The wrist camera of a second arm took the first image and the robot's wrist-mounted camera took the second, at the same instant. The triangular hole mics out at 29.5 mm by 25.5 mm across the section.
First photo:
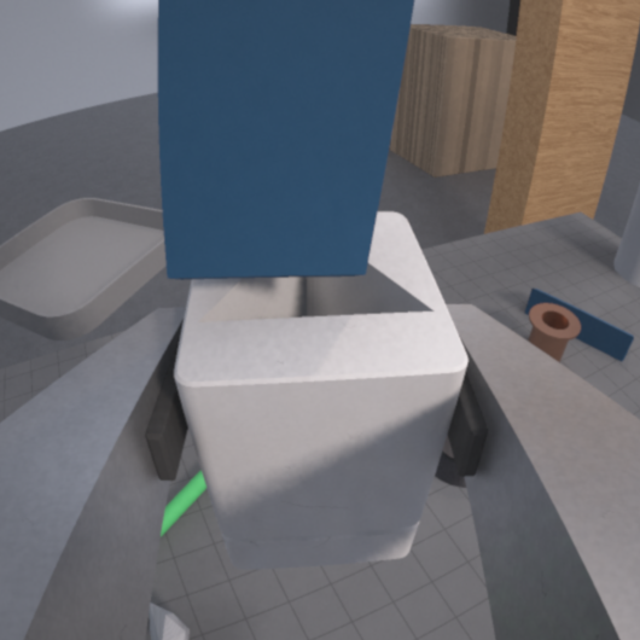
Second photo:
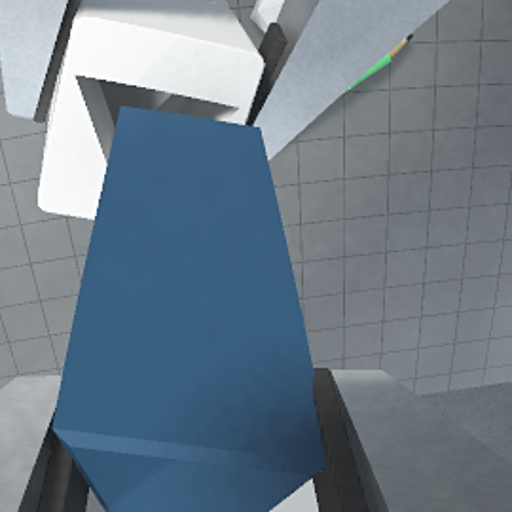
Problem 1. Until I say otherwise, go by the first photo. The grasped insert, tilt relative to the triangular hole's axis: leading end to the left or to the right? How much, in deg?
6° left

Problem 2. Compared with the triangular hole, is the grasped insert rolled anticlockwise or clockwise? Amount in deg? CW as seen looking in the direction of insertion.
5° anticlockwise

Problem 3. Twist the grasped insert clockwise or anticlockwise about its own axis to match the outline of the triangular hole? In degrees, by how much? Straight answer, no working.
5° clockwise

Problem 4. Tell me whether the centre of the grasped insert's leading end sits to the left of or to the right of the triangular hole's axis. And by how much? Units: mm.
6.5 mm left
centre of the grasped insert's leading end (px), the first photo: [263, 251]
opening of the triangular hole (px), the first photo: [313, 277]
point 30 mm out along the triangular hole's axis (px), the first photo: [312, 51]
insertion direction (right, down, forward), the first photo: [-0.01, 0.76, 0.65]
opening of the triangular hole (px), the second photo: [146, 134]
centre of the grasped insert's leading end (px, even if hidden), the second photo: [184, 150]
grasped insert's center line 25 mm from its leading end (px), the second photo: [183, 212]
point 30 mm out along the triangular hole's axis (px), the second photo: [157, 210]
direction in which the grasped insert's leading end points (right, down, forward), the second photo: [-0.02, -0.66, 0.75]
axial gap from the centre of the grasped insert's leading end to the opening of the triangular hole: 4.3 mm
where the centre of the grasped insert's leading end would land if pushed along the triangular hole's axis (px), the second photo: [182, 141]
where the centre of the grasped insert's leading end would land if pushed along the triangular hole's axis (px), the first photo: [265, 278]
